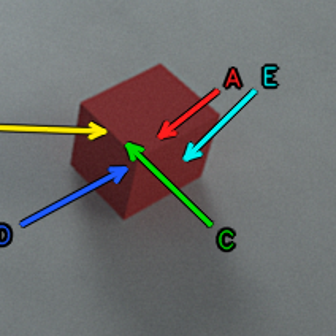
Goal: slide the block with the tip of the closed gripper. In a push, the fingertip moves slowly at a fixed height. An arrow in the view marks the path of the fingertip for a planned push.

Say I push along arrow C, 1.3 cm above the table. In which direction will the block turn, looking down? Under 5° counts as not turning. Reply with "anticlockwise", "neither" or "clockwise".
clockwise
